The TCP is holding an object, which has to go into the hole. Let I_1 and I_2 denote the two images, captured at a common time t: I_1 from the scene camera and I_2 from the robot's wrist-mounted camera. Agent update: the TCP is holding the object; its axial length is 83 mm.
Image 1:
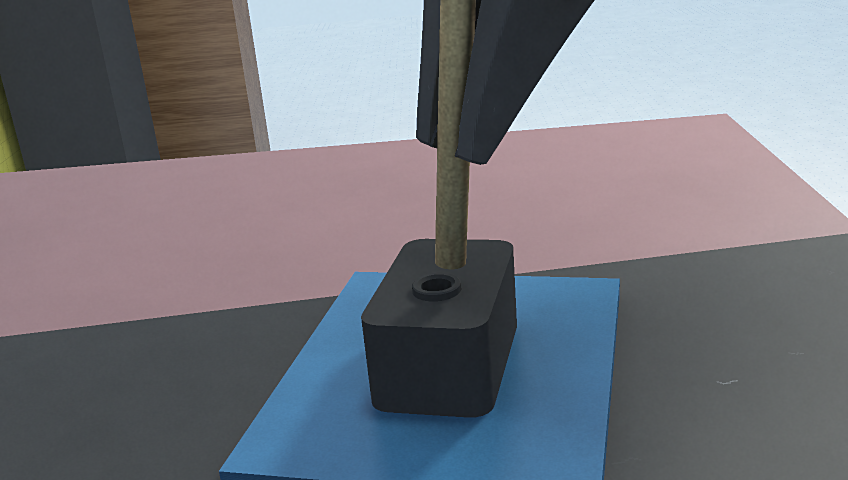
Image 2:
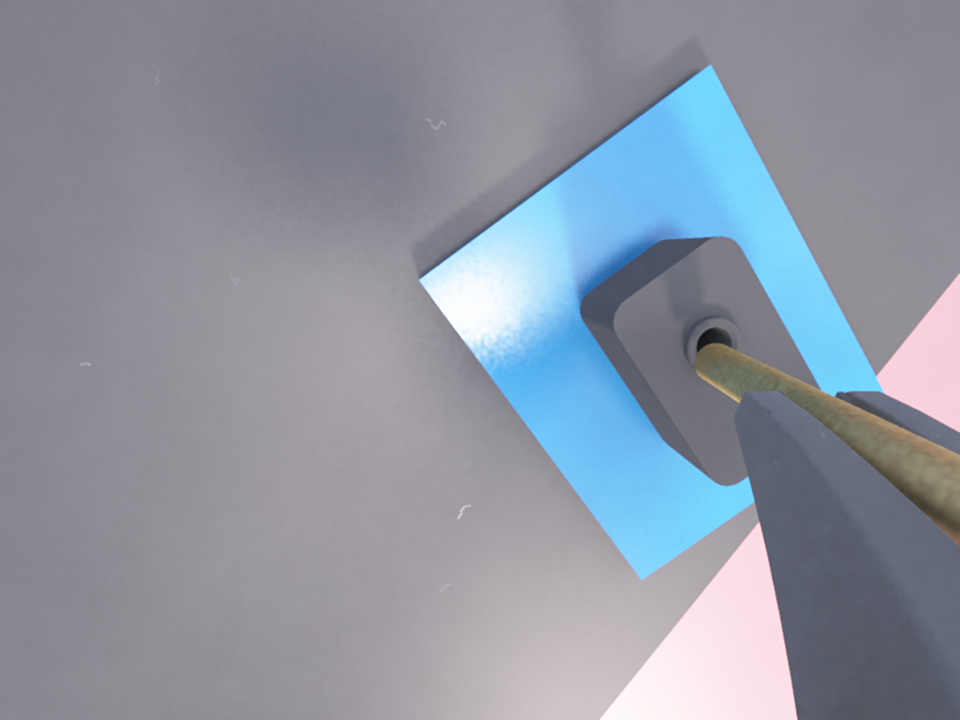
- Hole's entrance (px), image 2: [716, 346]
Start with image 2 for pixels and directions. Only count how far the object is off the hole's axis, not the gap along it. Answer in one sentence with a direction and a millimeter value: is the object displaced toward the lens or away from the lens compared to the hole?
It is displaced 4 mm toward the lens.
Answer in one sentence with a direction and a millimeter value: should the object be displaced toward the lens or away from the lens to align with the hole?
It should be displaced 4 mm away from the lens.
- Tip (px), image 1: [450, 262]
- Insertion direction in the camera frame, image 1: [0.08, 0.92, 0.39]
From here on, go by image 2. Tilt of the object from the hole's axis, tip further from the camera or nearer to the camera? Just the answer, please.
Further
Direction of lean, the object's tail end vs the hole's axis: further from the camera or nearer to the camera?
Nearer
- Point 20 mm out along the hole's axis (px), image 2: [765, 362]
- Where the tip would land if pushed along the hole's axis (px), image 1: [452, 284]
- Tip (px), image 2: [713, 362]
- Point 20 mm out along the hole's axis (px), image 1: [431, 223]
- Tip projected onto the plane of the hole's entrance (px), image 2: [698, 356]
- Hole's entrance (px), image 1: [436, 282]
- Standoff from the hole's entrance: 7 mm
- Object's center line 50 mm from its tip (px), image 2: [857, 443]
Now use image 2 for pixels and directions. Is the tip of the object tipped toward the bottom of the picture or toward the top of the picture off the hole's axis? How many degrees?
Up, 4 deg
